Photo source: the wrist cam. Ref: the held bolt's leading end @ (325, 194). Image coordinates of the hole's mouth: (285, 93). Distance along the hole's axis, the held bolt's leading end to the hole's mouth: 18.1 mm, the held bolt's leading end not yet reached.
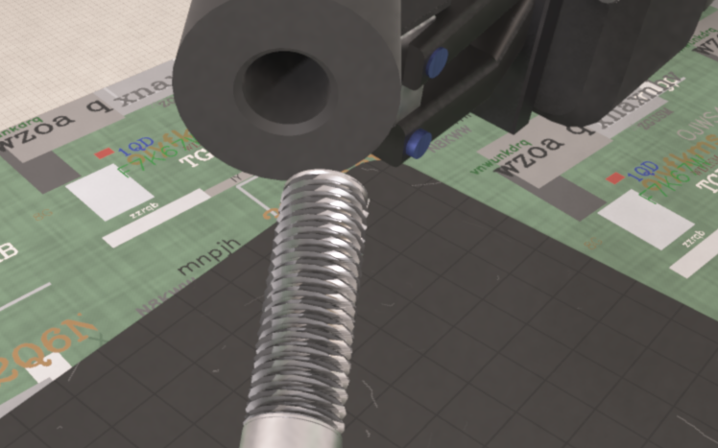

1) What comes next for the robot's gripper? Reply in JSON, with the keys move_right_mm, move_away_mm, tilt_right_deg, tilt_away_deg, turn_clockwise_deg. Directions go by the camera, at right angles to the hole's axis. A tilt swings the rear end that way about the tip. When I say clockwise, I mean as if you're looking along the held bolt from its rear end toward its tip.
{"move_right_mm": -4.9, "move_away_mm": 2.6, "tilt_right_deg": 2, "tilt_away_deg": -12, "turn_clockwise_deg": 0}
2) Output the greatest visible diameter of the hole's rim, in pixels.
89 px
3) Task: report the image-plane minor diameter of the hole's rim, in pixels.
73 px
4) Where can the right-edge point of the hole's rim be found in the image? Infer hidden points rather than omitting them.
(329, 98)
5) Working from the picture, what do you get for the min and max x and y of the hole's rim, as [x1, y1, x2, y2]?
[241, 55, 330, 129]
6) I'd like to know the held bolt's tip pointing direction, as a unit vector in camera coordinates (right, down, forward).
[0.14, -0.84, 0.53]
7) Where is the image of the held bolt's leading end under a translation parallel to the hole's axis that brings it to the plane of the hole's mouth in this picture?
(334, 77)
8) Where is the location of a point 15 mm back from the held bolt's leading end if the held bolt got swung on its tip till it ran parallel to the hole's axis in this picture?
(316, 319)
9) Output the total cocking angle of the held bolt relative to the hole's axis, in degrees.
13°
